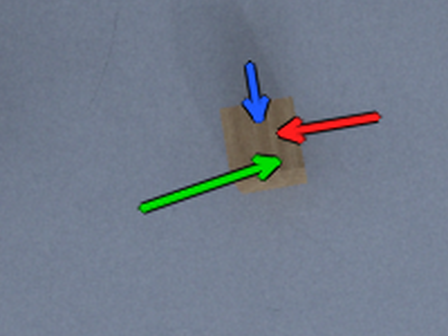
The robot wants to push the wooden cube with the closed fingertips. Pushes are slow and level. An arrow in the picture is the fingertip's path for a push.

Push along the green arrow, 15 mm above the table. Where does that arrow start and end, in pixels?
From [143, 208] to [276, 161]

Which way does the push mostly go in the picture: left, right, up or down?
right

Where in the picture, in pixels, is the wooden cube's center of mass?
[266, 147]

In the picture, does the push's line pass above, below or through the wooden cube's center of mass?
Below it

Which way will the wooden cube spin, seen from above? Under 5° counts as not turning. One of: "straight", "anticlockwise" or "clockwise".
anticlockwise
